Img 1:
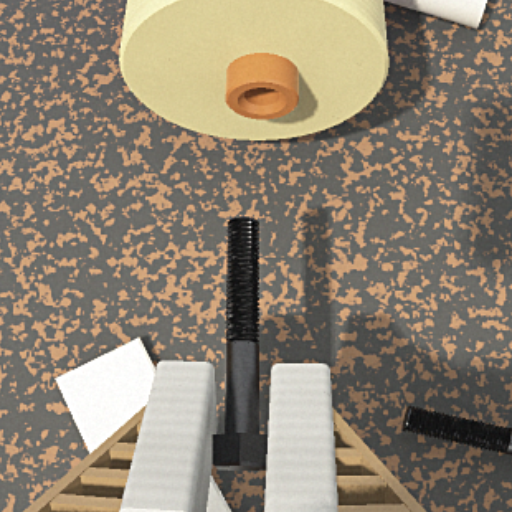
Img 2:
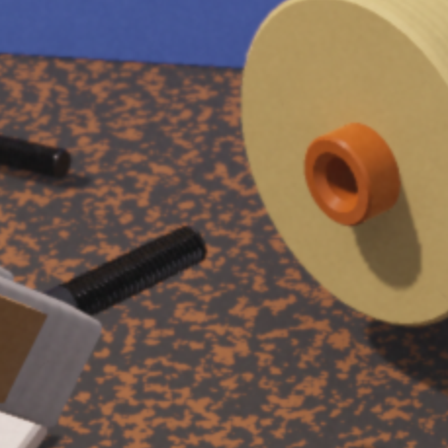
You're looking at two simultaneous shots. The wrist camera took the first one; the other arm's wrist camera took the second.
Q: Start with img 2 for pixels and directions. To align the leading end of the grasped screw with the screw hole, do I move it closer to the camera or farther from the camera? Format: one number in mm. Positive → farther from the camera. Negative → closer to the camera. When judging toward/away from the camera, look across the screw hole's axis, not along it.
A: -2.7
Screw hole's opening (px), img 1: [261, 101]
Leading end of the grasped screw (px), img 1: [243, 222]
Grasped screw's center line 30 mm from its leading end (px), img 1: [242, 419]
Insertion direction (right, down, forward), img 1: [0.00, -0.89, 0.46]
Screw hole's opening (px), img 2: [335, 182]
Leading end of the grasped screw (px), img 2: [194, 243]
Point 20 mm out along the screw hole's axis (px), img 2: [214, 238]
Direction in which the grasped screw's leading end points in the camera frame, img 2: [0.69, -0.36, 0.63]
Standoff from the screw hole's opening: 21.1 mm
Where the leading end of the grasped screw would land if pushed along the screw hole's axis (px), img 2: [321, 184]
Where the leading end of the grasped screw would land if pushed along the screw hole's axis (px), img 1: [246, 105]

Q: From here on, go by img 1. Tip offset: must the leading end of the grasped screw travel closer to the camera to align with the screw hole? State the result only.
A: Yes
